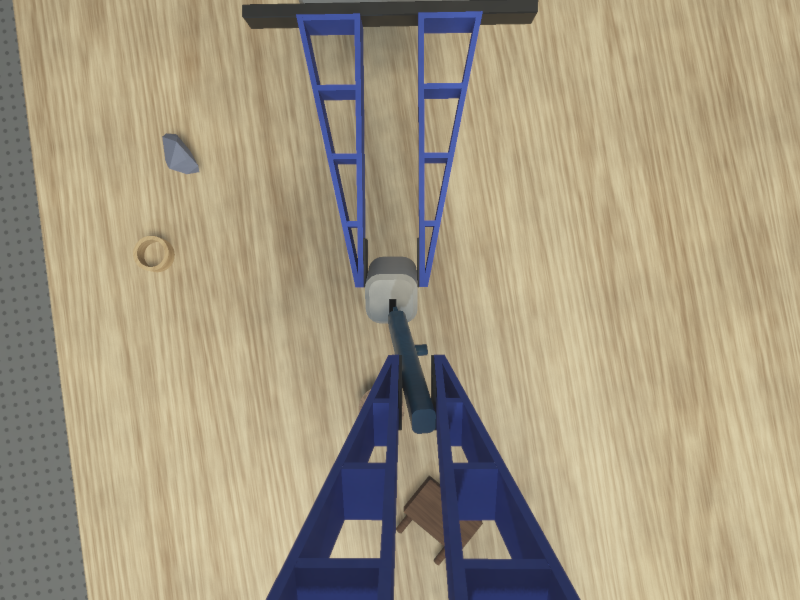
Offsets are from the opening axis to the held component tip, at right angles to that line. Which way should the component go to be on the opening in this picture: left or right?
left
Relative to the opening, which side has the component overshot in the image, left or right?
Right
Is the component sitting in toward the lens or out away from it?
out
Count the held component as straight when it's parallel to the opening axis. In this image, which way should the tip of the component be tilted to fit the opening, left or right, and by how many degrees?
Right, 8 degrees
